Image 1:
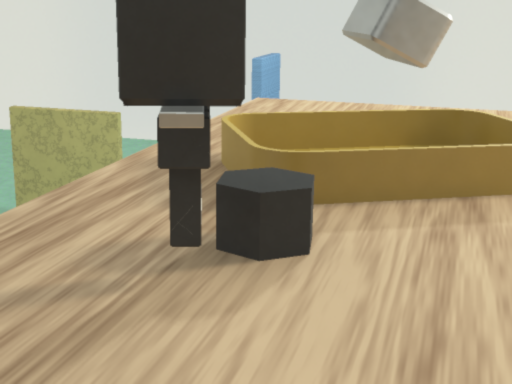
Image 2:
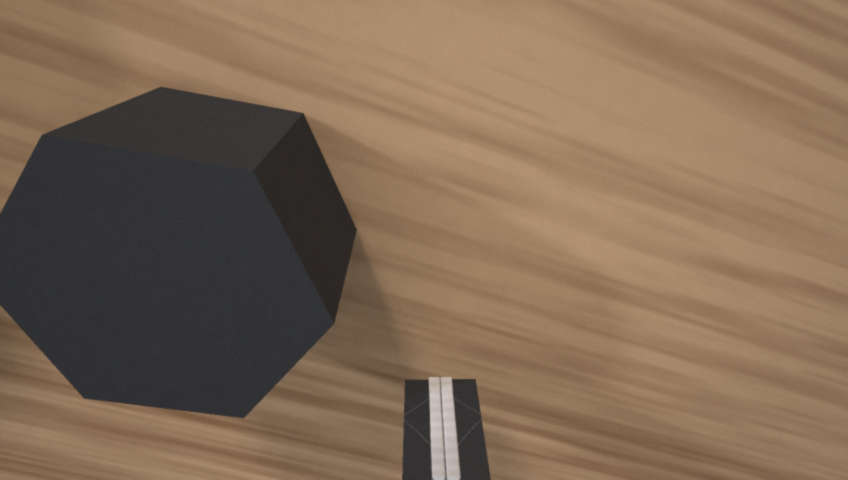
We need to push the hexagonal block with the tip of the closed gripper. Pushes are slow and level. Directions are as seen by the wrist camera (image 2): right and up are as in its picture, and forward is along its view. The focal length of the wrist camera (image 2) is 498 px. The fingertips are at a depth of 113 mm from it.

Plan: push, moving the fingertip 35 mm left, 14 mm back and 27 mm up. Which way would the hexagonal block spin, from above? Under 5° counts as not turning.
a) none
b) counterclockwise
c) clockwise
a

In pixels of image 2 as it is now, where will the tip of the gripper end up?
(268, 287)

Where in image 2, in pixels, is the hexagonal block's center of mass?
(200, 246)

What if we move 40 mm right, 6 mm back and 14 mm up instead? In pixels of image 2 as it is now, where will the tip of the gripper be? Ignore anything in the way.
(626, 341)

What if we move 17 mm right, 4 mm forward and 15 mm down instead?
(512, 456)
